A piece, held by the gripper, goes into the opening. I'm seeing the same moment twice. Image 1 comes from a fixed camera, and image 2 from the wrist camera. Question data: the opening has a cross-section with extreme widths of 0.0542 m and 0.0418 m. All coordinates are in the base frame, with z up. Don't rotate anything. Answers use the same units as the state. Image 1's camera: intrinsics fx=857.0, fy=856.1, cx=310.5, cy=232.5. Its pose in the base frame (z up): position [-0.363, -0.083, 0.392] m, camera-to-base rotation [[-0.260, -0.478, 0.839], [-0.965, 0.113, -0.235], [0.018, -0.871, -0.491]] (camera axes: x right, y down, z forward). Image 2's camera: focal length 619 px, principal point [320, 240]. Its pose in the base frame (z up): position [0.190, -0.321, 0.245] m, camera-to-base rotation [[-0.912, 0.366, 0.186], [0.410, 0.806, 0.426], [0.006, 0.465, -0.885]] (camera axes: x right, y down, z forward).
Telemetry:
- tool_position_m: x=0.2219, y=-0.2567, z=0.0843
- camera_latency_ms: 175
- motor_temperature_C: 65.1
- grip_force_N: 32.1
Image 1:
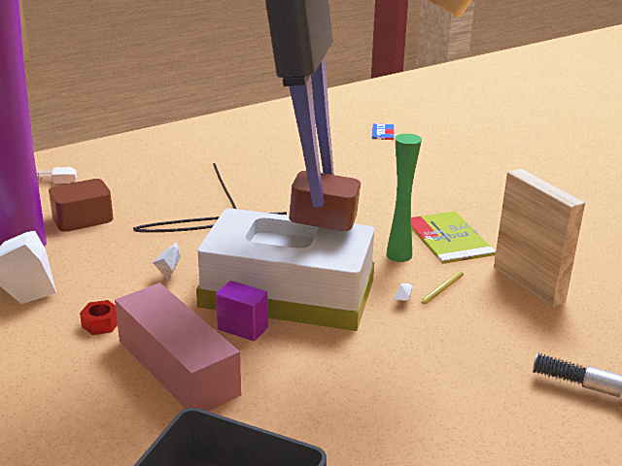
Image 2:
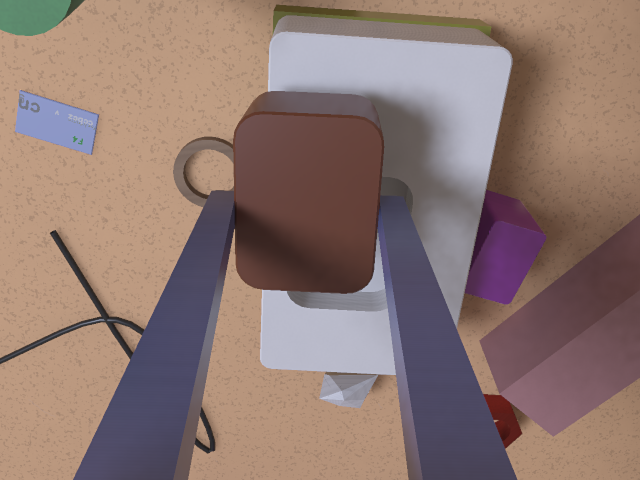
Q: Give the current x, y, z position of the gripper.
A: x=0.2219, y=-0.2567, z=0.0843
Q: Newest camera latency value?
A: 175 ms
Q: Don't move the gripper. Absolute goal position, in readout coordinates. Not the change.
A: x=0.2219, y=-0.2567, z=0.0843
